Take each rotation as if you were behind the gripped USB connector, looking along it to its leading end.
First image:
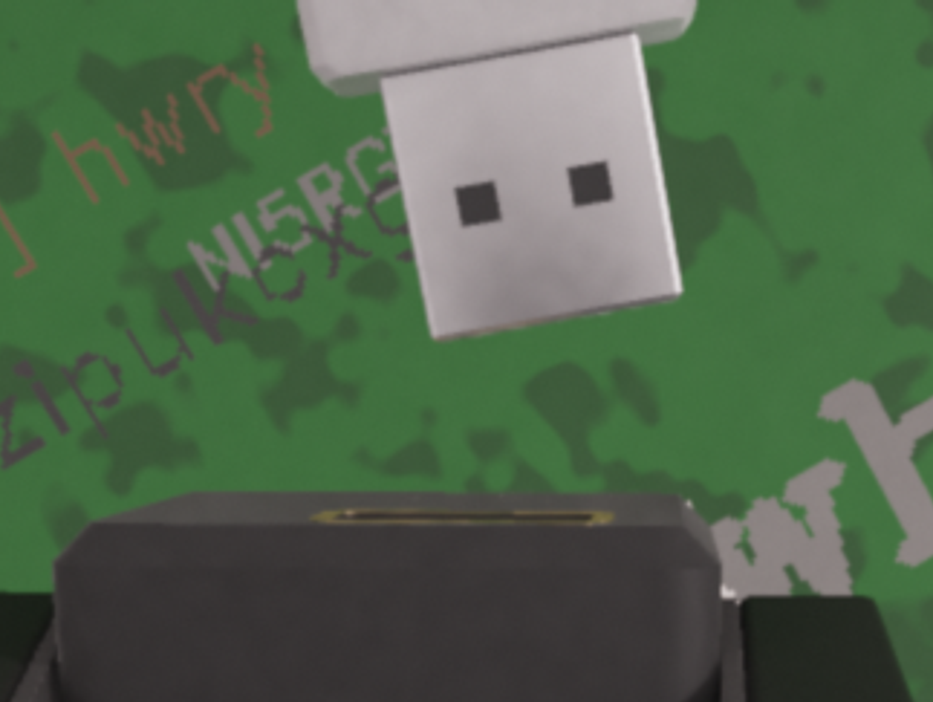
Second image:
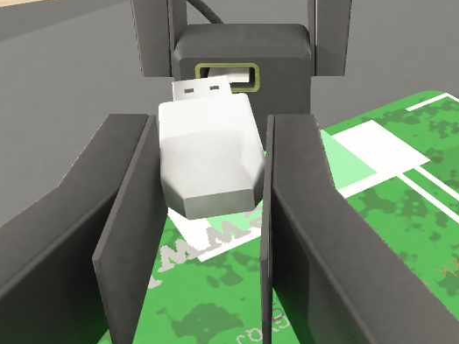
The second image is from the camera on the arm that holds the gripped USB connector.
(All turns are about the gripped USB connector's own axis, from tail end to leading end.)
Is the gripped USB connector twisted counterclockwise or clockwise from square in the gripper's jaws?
counterclockwise
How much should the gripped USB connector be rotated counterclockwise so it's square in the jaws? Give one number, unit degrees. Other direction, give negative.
-3
